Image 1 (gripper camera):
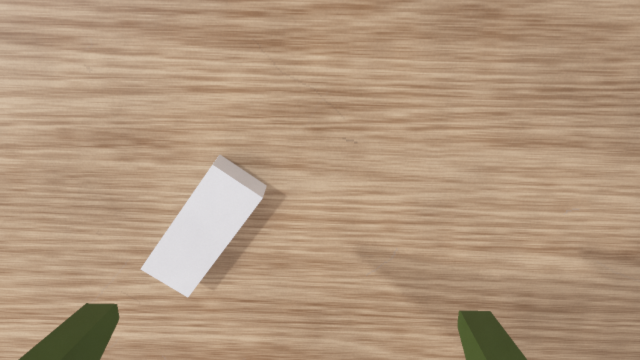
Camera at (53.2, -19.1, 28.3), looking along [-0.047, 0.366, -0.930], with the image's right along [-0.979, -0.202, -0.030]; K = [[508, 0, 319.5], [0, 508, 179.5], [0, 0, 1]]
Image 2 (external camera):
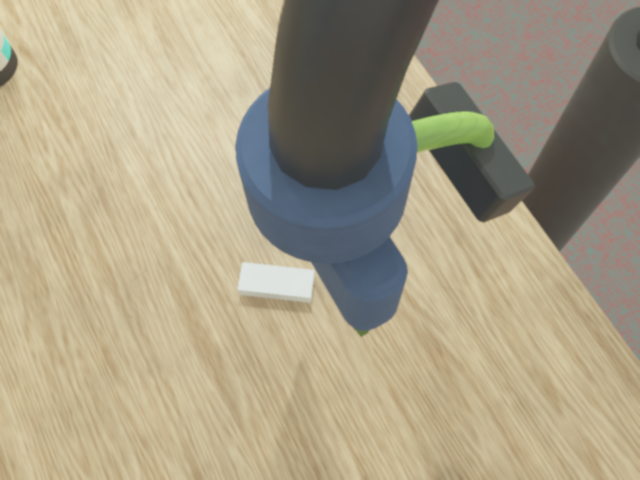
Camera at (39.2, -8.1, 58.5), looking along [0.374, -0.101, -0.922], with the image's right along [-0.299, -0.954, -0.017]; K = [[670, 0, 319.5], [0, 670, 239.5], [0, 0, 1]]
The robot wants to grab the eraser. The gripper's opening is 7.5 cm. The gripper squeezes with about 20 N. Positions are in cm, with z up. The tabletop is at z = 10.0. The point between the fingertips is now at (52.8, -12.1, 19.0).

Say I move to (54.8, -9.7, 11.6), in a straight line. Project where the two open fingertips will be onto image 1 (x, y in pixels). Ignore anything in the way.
(139, 232) and (341, 235)

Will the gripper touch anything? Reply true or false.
false

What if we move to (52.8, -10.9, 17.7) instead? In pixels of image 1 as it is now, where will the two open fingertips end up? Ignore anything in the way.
(136, 316) and (431, 322)

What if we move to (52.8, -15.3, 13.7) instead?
(196, 113) and (450, 115)

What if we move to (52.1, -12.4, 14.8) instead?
(198, 221) and (452, 224)

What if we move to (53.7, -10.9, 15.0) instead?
(139, 256) and (386, 260)

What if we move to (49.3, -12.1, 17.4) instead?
(280, 296) and (577, 302)

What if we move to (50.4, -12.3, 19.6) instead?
(218, 342) and (575, 349)
